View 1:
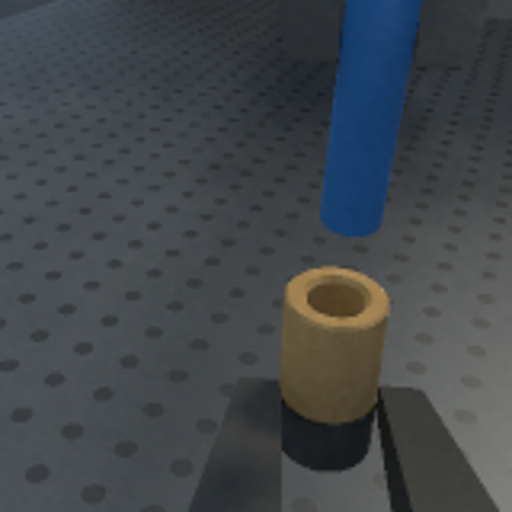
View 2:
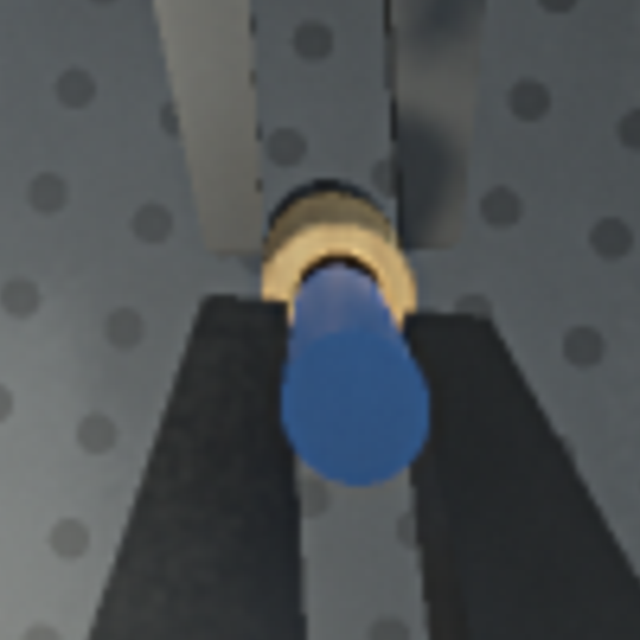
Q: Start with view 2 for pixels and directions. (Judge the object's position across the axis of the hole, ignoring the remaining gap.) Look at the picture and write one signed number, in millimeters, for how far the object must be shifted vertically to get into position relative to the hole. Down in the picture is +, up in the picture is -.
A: +1.5 mm
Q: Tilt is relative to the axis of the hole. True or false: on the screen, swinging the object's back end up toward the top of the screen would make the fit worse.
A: True
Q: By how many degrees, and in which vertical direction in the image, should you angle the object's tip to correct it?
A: 8° up
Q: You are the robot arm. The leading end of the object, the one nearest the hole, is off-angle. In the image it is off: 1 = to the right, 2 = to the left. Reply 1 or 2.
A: 1
